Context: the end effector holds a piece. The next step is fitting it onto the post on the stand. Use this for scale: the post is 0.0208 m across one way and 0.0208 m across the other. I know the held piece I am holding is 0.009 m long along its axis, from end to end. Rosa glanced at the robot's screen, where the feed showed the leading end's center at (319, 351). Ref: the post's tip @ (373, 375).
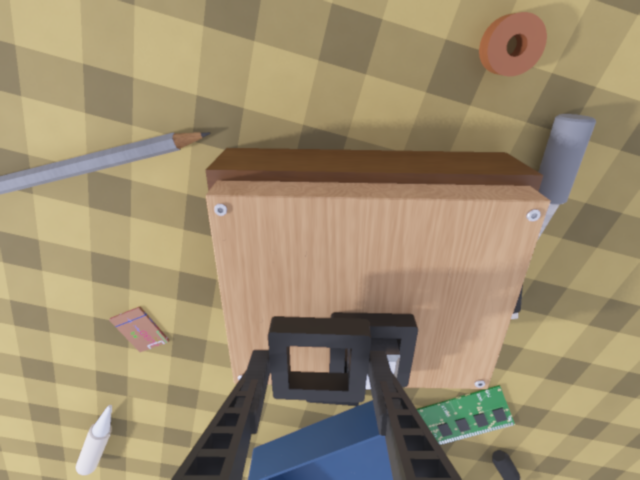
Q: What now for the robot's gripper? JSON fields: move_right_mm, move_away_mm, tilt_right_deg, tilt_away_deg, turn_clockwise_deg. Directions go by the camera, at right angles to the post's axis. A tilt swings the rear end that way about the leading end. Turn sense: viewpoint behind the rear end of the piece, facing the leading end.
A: {"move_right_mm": 22.1, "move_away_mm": 16.5, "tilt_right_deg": 1, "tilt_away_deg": -2, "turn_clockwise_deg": 0}
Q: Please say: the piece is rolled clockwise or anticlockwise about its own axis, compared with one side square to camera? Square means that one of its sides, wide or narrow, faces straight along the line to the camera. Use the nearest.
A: Anticlockwise
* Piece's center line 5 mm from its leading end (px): (319, 361)
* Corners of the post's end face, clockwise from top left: (355, 361), (395, 362), (391, 389), (353, 388)
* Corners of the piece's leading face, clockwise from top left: (270, 315), (369, 318), (362, 384), (276, 380)
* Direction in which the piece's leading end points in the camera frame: [0.03, -0.50, 0.87]
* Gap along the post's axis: 1.0 mm
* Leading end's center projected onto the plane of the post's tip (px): (319, 349)
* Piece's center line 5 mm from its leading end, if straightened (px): (319, 361)
